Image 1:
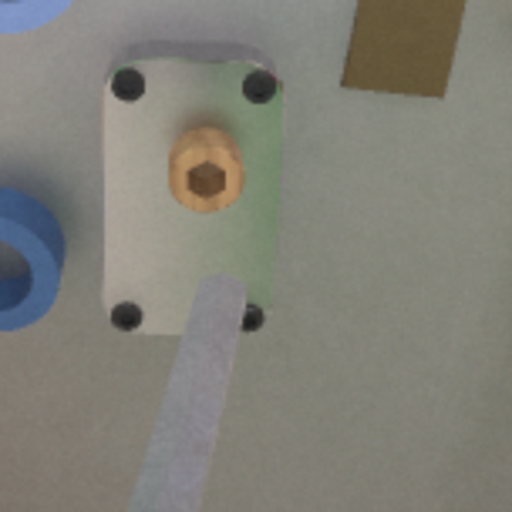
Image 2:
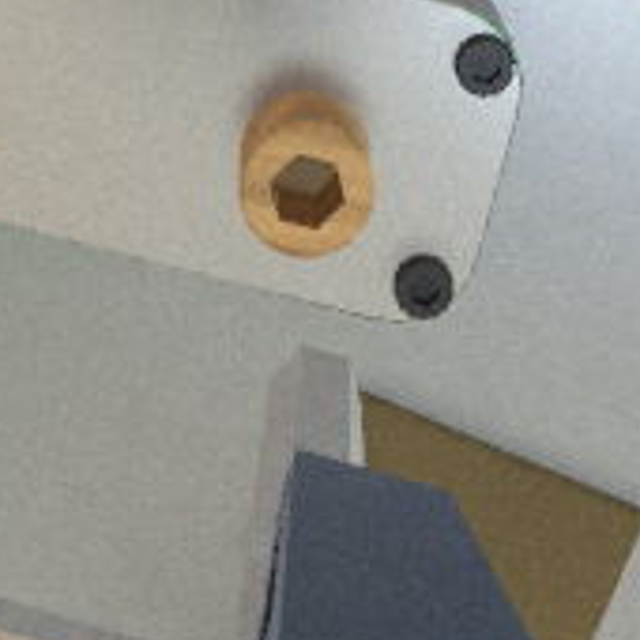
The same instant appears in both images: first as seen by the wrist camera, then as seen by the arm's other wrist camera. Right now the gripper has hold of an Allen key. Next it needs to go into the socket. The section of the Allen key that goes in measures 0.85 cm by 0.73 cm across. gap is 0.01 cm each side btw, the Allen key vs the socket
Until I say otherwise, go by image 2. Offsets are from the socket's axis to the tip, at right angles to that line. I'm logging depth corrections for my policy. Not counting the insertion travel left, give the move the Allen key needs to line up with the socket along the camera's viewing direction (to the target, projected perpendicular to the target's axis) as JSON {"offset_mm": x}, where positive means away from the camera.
{"offset_mm": -1}
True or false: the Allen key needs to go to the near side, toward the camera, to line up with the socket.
True
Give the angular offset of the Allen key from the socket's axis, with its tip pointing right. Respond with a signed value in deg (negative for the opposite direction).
2
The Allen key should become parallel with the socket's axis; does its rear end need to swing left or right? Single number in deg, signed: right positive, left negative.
2
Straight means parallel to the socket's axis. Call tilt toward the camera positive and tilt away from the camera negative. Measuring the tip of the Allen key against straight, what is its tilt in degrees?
-12°
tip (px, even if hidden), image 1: [223, 291]
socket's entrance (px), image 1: [206, 180]
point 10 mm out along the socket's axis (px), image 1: [208, 201]
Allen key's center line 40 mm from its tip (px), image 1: [176, 466]
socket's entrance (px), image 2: [307, 191]
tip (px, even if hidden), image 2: [315, 392]
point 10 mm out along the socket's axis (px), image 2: [309, 228]
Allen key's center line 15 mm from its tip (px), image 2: [312, 442]
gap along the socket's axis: 44 mm
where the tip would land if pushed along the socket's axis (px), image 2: [303, 201]
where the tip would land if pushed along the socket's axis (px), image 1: [212, 180]
